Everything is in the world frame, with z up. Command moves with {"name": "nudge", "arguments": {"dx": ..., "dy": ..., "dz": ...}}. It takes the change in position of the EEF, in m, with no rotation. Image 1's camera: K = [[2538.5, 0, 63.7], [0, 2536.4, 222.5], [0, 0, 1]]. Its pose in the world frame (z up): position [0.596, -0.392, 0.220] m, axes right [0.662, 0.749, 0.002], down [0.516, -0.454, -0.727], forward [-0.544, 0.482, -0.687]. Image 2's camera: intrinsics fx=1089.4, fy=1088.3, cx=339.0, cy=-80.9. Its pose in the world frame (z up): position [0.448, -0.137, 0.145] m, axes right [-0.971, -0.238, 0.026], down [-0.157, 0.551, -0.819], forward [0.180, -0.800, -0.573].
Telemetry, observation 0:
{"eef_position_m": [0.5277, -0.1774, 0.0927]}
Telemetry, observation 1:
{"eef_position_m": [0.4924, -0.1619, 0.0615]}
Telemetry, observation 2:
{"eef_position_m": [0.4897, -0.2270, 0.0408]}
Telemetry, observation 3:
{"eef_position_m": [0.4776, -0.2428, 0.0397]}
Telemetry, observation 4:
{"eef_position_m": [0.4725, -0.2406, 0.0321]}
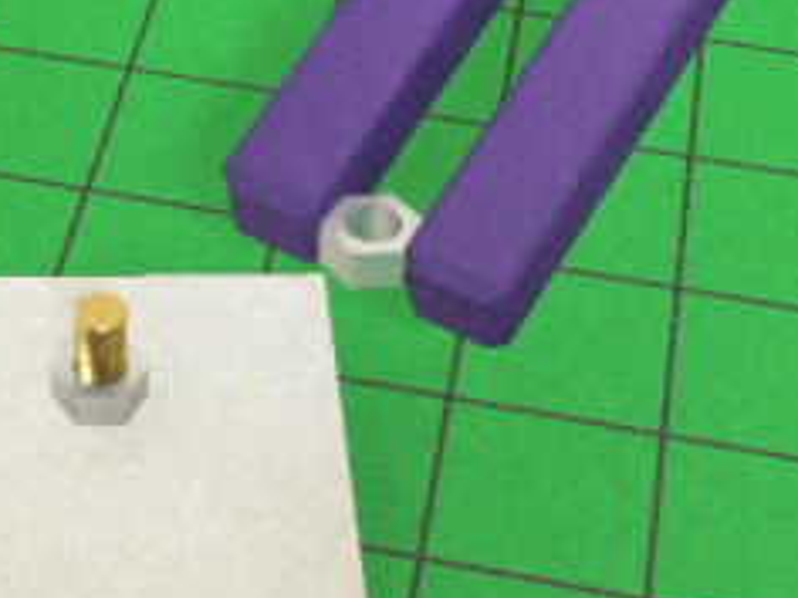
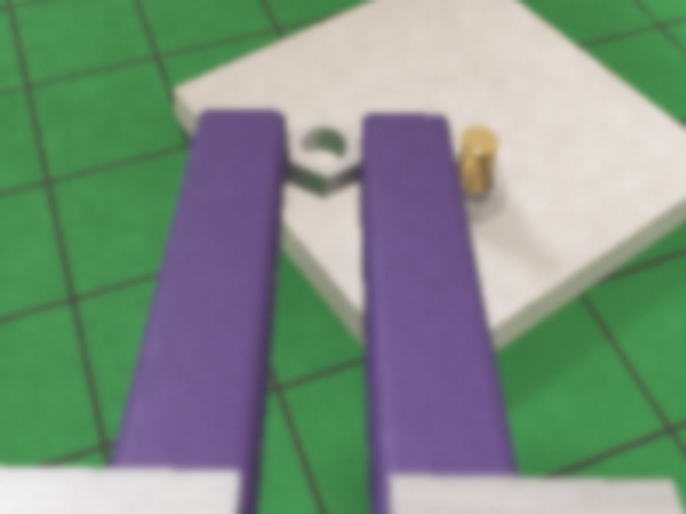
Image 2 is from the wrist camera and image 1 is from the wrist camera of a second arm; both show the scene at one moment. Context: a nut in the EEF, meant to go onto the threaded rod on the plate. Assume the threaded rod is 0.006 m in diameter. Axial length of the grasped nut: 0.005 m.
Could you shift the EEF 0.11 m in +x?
{"name": "nudge", "arguments": {"dx": 0.1100, "dy": 0.0000, "dz": 0.0000}}
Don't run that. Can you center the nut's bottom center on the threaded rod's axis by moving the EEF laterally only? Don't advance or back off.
{"name": "nudge", "arguments": {"dx": -0.0203, "dy": -0.0205, "dz": 0.0000}}
